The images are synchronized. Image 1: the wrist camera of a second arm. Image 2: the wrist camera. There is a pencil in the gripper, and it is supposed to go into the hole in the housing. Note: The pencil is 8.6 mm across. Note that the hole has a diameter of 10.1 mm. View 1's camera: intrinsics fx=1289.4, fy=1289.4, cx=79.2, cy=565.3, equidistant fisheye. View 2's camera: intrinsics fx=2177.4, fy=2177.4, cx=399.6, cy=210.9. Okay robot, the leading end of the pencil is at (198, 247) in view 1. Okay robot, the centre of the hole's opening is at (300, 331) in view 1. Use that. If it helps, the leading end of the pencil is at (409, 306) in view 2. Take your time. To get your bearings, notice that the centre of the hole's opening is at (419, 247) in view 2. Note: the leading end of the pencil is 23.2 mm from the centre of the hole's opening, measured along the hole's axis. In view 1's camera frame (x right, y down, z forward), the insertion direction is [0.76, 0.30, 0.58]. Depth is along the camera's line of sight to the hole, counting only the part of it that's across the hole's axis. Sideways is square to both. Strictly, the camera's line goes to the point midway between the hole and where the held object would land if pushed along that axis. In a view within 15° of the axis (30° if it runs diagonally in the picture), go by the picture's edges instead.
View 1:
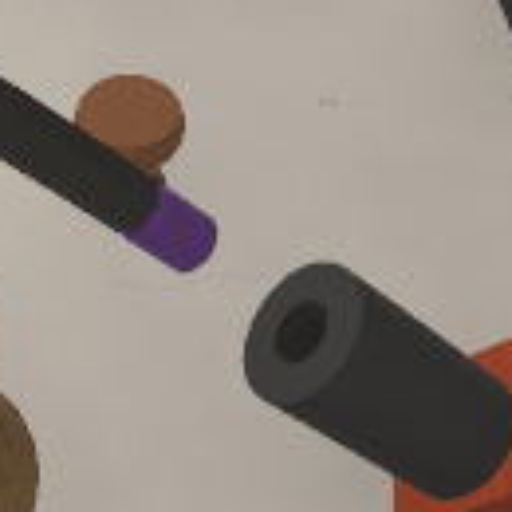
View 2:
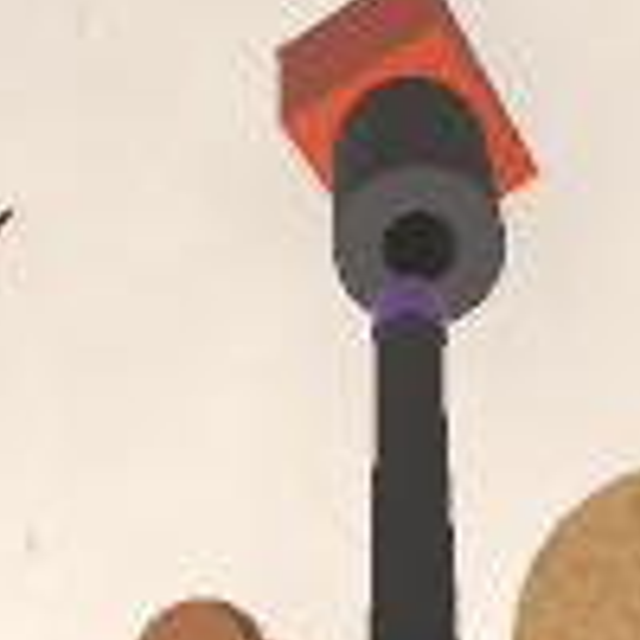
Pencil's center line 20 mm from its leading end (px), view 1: (88, 174)
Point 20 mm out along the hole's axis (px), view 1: (203, 270)
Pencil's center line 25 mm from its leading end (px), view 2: (410, 387)
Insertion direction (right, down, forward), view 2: [-0.02, -0.34, 0.94]
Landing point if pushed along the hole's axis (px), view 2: (404, 238)
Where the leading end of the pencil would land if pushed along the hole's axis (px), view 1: (312, 320)

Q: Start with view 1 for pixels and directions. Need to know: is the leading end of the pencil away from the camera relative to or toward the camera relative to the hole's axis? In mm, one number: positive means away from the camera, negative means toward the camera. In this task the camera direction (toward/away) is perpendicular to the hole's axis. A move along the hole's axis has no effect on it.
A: -0.9

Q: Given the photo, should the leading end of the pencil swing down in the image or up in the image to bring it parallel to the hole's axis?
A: Up

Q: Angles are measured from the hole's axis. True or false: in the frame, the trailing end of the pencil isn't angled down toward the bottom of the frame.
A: True

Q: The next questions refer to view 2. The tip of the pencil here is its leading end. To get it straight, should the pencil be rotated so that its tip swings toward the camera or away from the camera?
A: Toward the camera

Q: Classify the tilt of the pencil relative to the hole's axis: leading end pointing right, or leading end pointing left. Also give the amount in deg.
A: 1° right

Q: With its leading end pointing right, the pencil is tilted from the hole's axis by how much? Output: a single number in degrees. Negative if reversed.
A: +1
